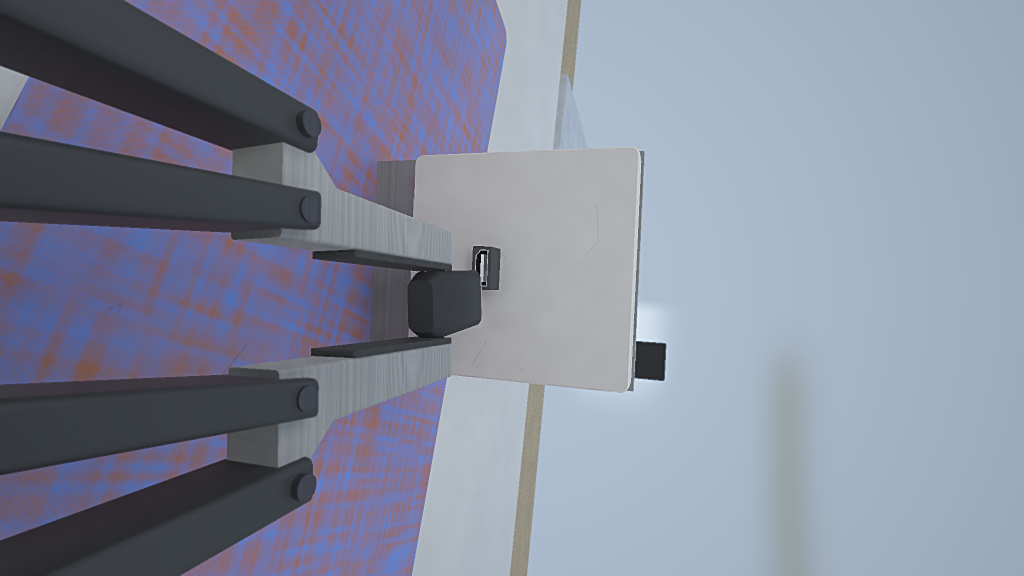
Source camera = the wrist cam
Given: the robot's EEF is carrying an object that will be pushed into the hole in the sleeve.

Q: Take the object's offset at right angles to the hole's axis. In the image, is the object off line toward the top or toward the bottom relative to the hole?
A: Toward the bottom

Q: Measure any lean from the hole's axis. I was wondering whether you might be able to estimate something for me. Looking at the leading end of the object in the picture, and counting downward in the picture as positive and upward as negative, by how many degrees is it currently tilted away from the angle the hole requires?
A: -3°

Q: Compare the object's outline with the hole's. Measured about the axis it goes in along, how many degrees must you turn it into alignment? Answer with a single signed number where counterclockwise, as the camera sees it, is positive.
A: -3 degrees

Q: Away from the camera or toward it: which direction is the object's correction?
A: Away from the camera.

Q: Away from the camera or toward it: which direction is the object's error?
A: Toward the camera.

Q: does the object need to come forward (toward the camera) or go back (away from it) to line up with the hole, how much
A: back, 7.5 mm

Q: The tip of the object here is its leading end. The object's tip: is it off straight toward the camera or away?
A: Away, by 3°.
